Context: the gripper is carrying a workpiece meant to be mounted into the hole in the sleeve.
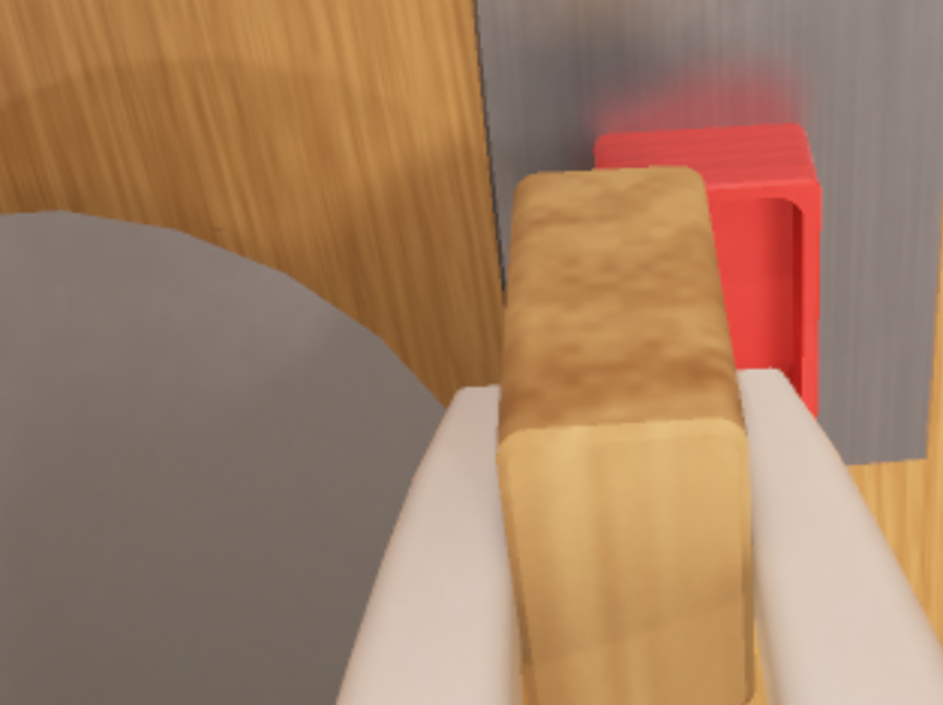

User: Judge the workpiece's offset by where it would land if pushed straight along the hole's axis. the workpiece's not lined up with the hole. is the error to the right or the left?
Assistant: to the left
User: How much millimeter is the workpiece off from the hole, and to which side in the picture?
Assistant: 9.5 mm to the left
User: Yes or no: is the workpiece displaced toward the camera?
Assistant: Yes
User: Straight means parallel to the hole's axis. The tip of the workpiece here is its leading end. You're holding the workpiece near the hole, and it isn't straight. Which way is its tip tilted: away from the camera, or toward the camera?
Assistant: away
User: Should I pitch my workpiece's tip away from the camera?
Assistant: No.
